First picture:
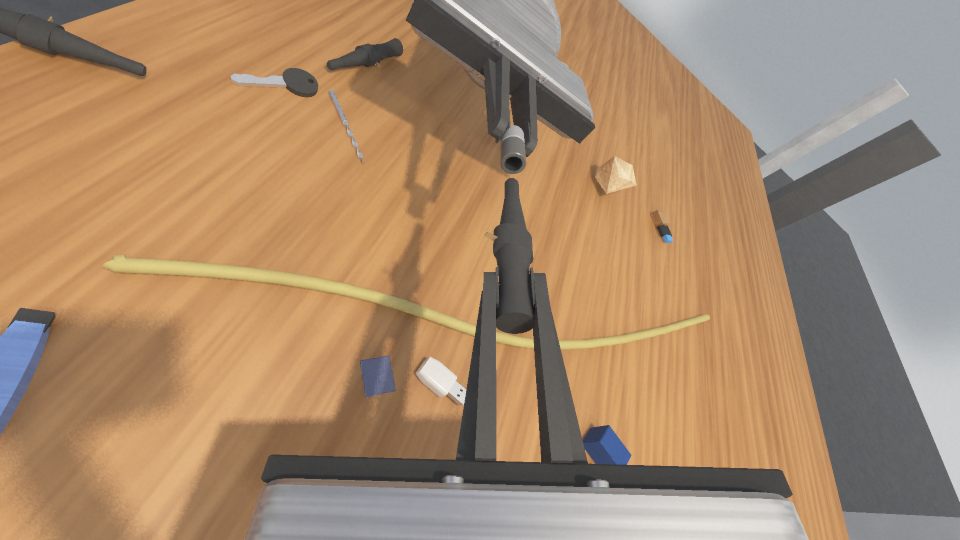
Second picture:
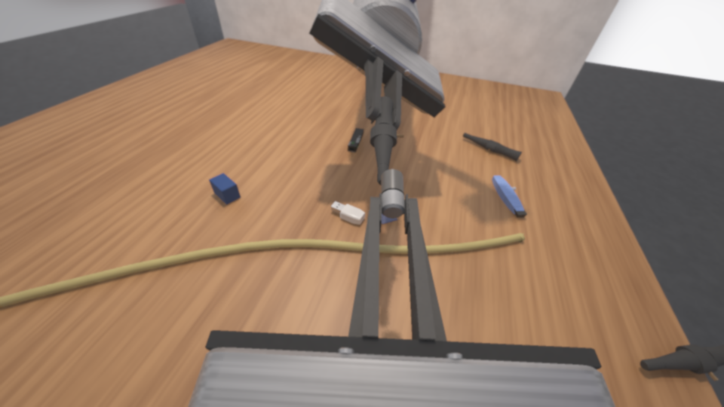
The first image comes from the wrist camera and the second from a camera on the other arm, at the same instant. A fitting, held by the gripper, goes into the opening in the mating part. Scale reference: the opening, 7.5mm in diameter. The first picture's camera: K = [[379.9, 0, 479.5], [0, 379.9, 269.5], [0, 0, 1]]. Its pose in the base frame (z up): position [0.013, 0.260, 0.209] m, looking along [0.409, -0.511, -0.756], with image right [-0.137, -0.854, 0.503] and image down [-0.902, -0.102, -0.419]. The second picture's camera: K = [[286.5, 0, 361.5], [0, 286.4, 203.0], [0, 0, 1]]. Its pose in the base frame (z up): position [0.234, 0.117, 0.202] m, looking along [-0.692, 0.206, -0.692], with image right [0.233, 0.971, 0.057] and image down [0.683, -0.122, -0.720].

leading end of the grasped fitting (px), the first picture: [511, 182]
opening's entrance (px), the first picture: [513, 164]
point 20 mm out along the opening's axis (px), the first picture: [514, 192]
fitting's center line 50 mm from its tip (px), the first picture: [513, 265]
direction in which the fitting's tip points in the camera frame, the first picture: [0.04, -0.77, 0.63]
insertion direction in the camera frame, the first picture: [0.03, -0.77, 0.63]
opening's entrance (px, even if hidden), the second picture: [392, 176]
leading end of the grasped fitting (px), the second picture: [382, 182]
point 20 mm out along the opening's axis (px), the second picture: [391, 150]
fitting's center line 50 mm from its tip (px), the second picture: [383, 127]
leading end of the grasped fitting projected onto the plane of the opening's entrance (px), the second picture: [382, 185]
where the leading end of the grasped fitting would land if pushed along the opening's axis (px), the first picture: [511, 179]
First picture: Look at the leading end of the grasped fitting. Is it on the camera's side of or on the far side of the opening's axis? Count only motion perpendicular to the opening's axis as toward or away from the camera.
far side
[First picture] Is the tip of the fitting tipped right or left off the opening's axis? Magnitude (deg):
right, 1°
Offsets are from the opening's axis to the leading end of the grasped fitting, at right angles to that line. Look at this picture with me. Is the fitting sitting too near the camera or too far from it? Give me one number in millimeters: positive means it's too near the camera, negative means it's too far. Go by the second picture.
-6.9 mm
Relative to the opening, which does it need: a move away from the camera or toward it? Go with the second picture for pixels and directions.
toward
